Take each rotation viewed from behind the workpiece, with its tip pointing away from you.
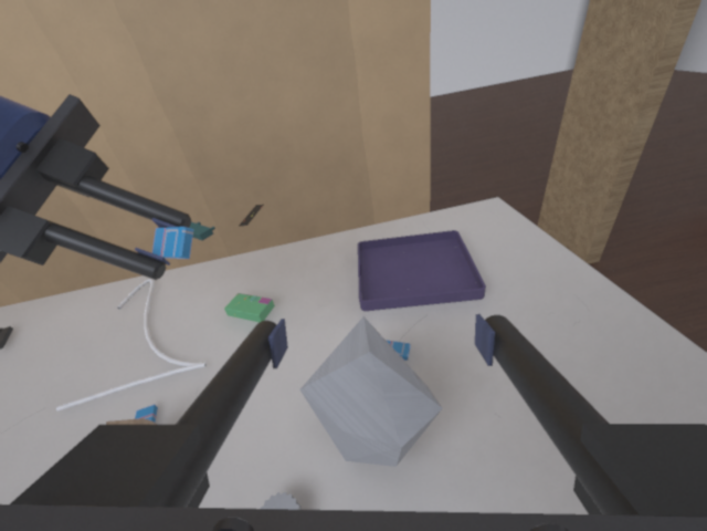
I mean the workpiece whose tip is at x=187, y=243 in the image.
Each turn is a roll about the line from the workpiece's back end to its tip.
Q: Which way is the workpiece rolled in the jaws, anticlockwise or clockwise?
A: clockwise
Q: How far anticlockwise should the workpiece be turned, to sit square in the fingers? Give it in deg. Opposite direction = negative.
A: +18
